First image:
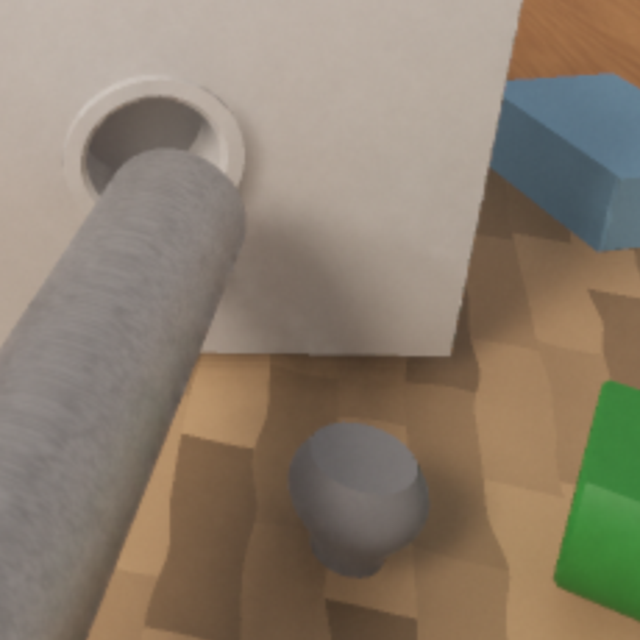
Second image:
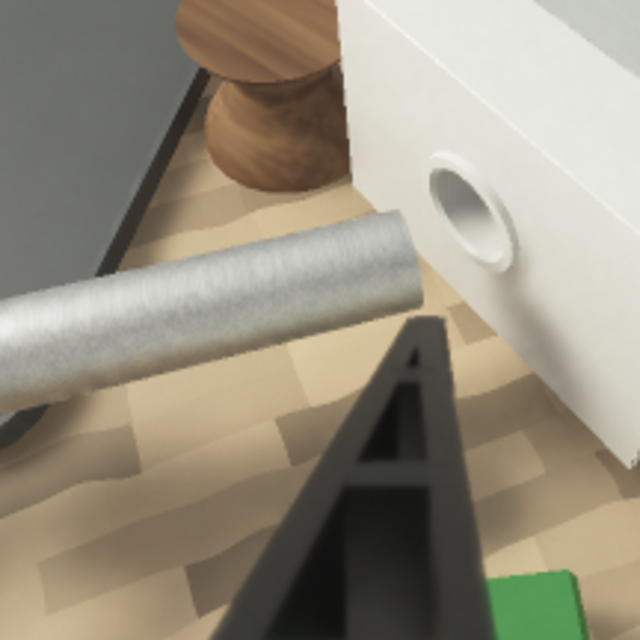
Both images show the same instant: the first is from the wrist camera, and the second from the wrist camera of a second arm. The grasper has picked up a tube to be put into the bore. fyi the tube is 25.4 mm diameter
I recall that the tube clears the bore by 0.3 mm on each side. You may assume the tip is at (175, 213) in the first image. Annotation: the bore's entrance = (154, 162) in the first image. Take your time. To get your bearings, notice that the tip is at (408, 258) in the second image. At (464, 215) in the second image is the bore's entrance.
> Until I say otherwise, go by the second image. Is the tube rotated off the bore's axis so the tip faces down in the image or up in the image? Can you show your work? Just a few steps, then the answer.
Tip at (408, 258)
50 mm back along its center line: (205, 307)
If it were straight, that would be at (235, 377)
The difference has a component of 76.6 px up in the image
At about 4.32 px/mm, that's 76.6 / 4.32 = 17.7 mm
Its tail end leans asin(17.7 / 50) = 21° that way, so its tip points down in the image
=> Down
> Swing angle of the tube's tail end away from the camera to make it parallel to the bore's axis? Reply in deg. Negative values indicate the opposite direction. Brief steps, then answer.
If it were straight, the tube would be seen about 71° from end-on
It's seen about 81° from end-on
Its tail end leans 81 - 71 = 10° farther from the camera, so its tip points closer to the camera
=> -10
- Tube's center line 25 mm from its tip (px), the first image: (138, 284)
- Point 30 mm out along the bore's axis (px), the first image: (179, 245)
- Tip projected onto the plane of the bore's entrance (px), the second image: (467, 218)
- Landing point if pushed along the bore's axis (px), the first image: (159, 162)
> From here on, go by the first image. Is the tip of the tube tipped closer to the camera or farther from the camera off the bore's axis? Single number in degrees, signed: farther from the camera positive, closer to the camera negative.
+9
